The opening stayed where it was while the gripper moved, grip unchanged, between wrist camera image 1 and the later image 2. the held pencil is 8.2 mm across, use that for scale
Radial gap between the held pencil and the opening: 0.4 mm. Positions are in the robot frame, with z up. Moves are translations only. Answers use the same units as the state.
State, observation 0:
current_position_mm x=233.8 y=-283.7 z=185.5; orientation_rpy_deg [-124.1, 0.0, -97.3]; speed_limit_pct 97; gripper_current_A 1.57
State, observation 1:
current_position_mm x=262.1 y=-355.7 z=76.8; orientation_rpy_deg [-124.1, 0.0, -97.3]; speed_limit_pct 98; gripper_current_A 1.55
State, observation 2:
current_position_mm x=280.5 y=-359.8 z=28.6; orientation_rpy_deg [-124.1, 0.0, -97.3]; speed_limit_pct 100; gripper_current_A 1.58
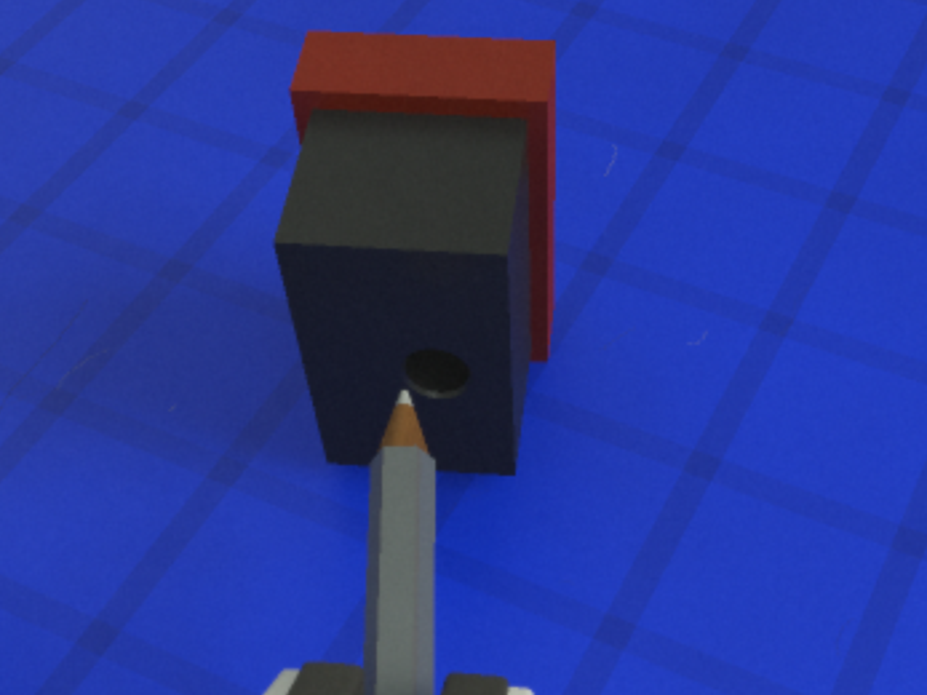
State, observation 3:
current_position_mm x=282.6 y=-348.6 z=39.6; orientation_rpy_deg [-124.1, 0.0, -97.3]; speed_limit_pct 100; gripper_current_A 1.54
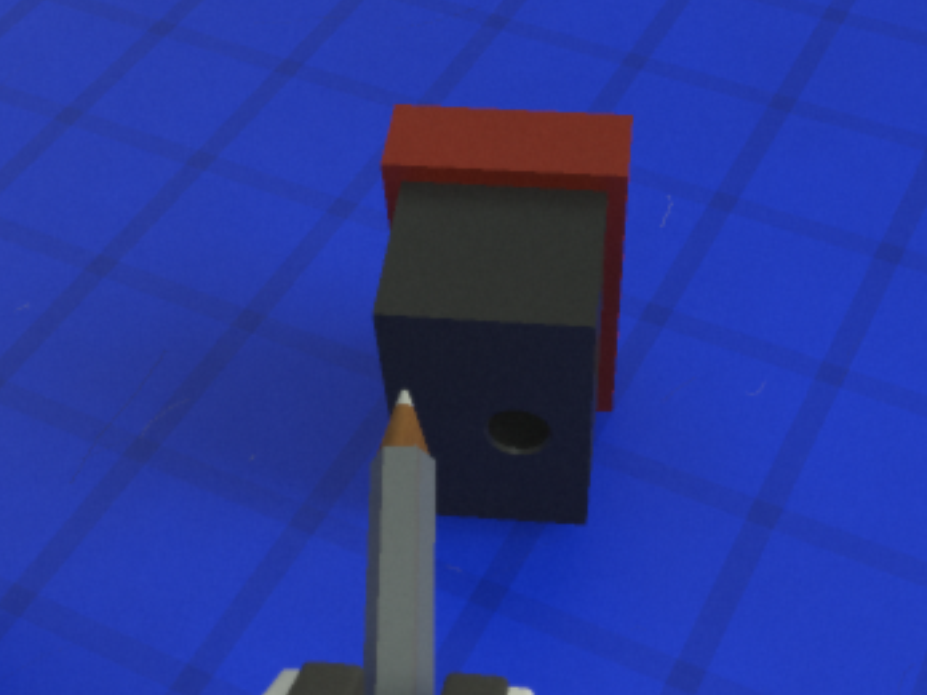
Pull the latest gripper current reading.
1.54 A
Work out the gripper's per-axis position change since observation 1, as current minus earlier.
x=20.5 y=7.1 z=-37.2
